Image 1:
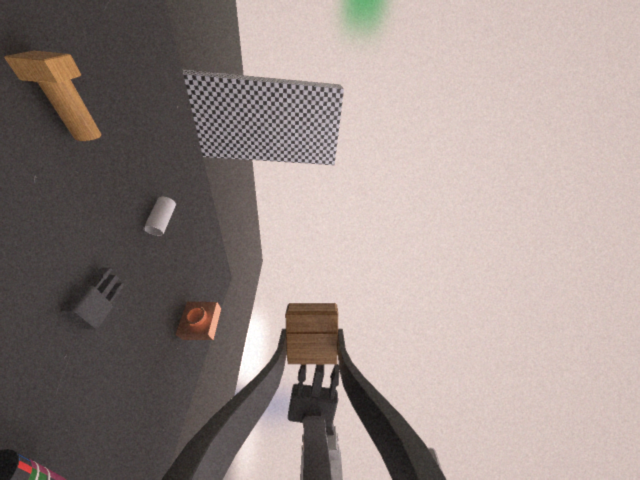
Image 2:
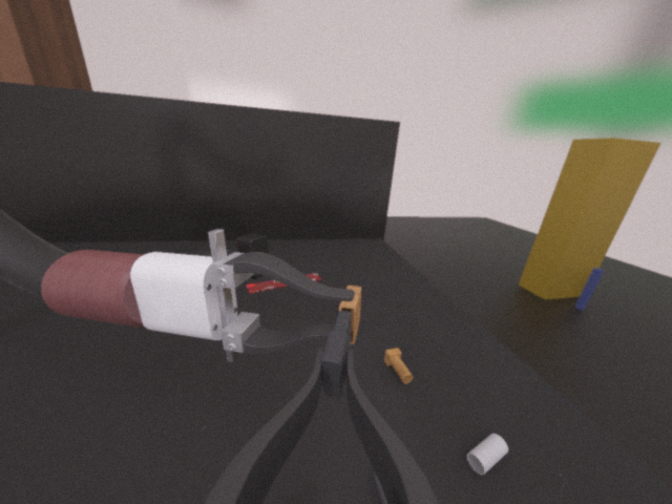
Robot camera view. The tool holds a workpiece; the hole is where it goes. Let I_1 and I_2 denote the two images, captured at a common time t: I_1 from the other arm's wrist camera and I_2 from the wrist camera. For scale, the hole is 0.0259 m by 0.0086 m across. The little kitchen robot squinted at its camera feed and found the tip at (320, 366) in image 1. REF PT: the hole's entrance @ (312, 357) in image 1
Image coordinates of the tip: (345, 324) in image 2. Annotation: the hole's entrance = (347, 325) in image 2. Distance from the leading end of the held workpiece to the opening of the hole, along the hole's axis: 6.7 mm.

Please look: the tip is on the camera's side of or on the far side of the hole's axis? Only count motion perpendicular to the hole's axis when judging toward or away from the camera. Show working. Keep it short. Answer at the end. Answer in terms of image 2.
Image 2: tip at (345, 324), hole at (347, 325)
Image 1: tip at (320, 366), hole at (312, 357)
Let g be the gap along the axis, d the offset away from image 2's camera, and s the offset to the right in image 2
s ≈ -1.0 mm
In image 2 it looks 0.1 mm out along the axis: 0.57 g + 0.82 d = 0.1
In image 1 it looks 4.7 mm across the axis (right is positive): -0.98 d - 0.19 s = 4.7
Solving: g = 6.8 mm, d = -4.6 mm
=> Camera's side
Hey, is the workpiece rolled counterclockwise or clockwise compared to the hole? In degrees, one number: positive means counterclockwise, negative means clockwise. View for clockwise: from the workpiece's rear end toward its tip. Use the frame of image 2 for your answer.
0
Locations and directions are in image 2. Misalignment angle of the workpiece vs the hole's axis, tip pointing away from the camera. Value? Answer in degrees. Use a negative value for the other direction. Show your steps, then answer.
Tip at (345, 324)
30 mm back along its center line: (335, 364)
If it were straight, that would be at (335, 357)
The difference has a component of 7.4 px away from the camera
At about 1.51 px/mm, that's 7.4 / 1.51 = 4.9 mm
Its rear end leans asin(4.9 / 30) = 9° that way, so its tip points towards the camera
=> -9
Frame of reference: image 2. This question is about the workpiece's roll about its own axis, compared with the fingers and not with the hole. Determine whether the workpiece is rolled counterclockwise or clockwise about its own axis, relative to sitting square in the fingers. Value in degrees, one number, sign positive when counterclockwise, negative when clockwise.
2
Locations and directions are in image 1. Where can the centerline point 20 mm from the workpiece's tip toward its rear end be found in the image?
(315, 392)
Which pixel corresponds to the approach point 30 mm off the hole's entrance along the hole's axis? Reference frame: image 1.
(313, 397)
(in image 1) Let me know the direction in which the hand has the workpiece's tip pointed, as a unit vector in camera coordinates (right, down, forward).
[0.17, -0.95, -0.26]
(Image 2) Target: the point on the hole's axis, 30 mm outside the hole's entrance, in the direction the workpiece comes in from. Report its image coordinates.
(338, 356)
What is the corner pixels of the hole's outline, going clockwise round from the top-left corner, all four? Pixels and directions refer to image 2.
(341, 307), (354, 308), (352, 342), (340, 340)
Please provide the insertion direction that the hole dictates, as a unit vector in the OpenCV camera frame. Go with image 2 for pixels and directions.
[0.21, -0.29, 0.93]
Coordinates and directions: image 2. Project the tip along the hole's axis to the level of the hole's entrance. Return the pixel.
(347, 319)
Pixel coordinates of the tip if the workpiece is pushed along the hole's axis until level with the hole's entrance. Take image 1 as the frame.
(320, 357)
